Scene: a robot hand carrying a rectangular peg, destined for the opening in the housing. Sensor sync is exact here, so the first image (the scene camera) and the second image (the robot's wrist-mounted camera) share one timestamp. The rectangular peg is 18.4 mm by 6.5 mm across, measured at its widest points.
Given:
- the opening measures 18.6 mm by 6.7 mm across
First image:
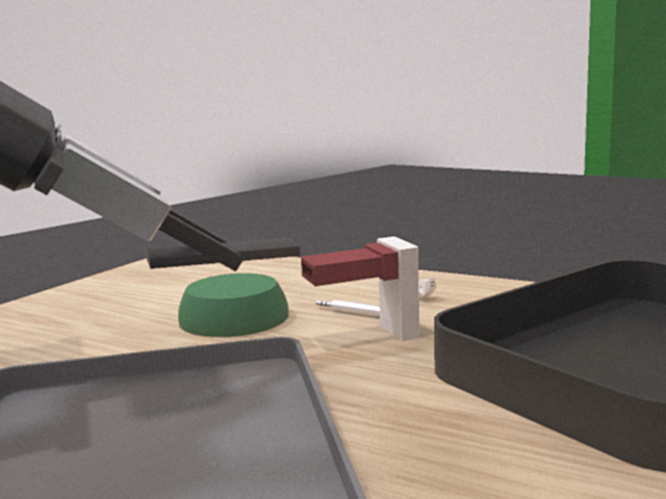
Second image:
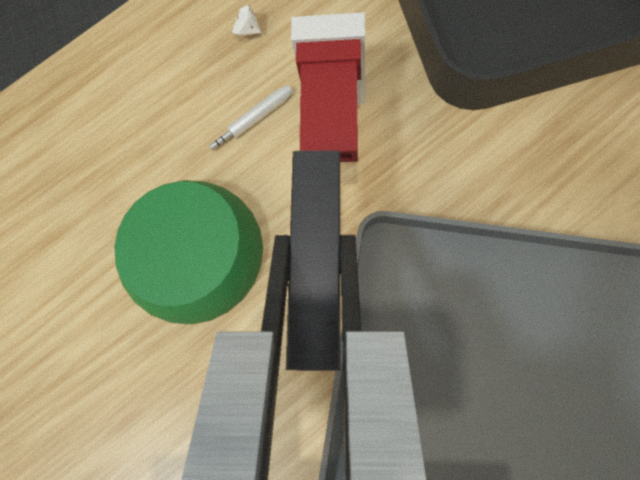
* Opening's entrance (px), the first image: [307, 271]
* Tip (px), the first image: [295, 246]
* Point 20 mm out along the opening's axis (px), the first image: [273, 276]
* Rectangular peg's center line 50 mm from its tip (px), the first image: [206, 254]
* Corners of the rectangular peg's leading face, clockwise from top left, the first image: [290, 237], [300, 245], [300, 256], [290, 248]
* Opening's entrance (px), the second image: [329, 157]
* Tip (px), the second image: [316, 154]
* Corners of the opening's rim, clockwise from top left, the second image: [306, 154], [351, 153], [352, 159], [308, 161]
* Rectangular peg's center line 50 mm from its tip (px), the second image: [314, 281]
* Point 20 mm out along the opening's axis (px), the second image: [329, 202]
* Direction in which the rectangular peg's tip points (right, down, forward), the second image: [0.01, -0.96, 0.29]
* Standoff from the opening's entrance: 5.1 mm
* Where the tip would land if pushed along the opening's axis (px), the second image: [316, 142]
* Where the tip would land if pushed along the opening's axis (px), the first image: [303, 245]
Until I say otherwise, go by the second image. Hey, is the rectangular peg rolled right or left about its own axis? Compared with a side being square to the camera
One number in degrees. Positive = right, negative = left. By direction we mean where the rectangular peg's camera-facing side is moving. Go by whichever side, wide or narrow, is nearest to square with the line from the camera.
-3
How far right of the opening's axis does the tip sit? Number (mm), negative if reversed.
-5.2
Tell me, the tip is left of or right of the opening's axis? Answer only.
Left
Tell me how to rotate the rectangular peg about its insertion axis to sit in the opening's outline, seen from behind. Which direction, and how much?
Counterclockwise, 4 degrees
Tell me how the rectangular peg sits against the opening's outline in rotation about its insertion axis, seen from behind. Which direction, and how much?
Clockwise, 4 degrees
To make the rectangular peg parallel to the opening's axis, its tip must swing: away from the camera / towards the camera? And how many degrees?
Towards, 2 degrees
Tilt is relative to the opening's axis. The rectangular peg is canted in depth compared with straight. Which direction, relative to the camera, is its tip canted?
Away from the camera
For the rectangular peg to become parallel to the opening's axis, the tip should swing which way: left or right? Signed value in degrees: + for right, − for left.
0
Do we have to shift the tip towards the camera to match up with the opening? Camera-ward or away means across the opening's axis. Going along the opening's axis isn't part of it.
No
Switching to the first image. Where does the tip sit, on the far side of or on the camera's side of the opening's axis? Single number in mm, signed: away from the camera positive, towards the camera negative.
0.2
